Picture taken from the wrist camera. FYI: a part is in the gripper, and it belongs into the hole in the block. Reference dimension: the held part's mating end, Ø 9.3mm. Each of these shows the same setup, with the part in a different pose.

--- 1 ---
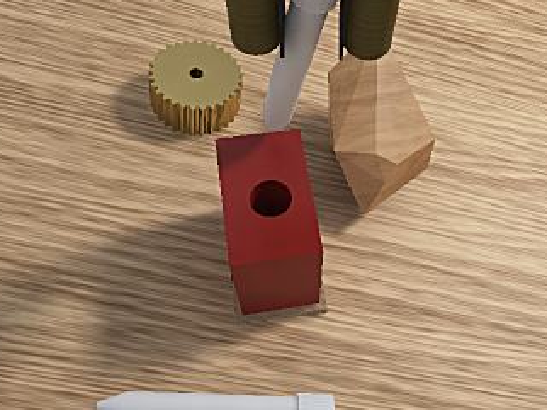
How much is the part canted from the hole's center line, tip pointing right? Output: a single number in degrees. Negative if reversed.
-11
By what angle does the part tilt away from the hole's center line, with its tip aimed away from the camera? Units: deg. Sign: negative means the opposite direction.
5

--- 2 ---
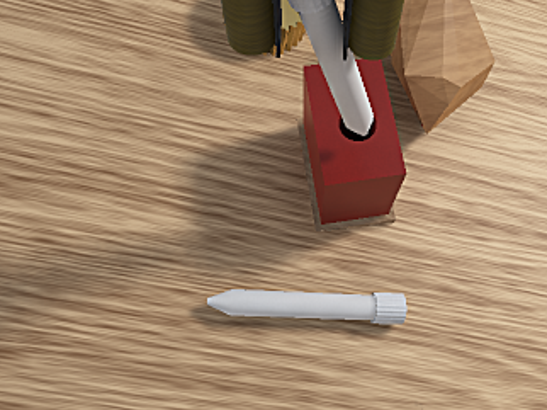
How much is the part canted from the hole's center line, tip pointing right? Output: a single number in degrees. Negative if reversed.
18
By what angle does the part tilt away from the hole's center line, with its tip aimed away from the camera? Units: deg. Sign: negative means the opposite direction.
-4

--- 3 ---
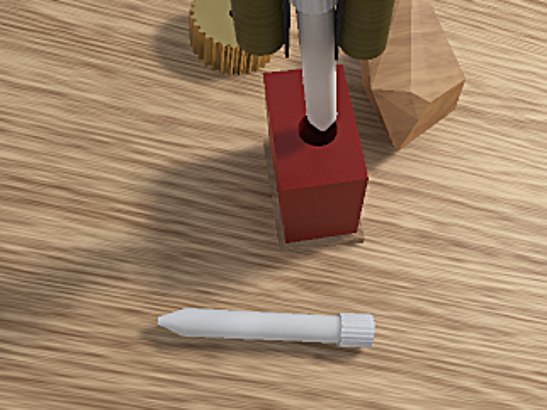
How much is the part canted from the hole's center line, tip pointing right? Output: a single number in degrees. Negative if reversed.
4
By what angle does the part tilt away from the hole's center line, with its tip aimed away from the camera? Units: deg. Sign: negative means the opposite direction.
2

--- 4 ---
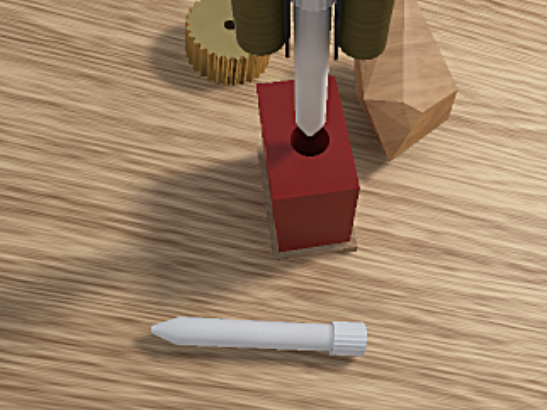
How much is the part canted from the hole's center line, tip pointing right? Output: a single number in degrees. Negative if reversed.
0
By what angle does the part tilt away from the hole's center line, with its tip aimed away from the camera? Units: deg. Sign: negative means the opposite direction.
0

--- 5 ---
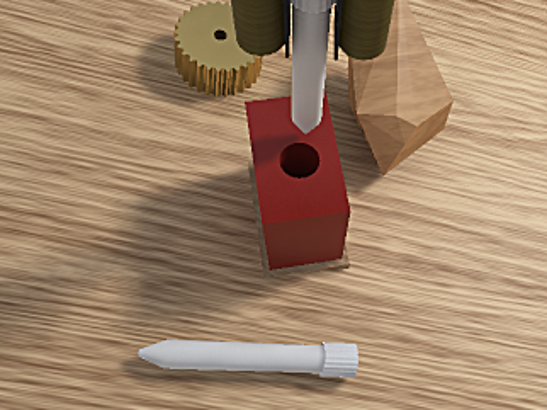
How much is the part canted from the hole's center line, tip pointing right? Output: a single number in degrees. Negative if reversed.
-1
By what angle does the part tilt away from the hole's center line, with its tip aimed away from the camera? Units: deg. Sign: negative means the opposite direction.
0

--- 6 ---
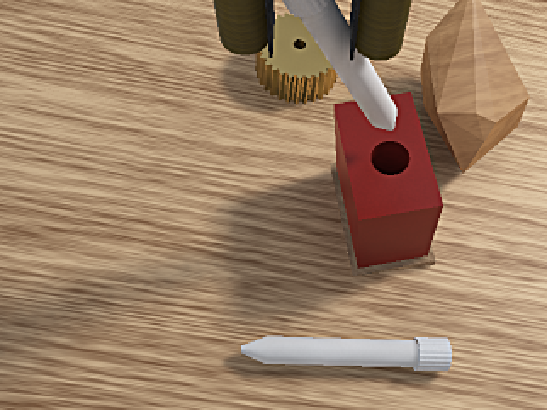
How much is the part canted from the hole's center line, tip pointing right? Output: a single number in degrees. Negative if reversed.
21
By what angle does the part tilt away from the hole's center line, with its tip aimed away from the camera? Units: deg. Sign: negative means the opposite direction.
3
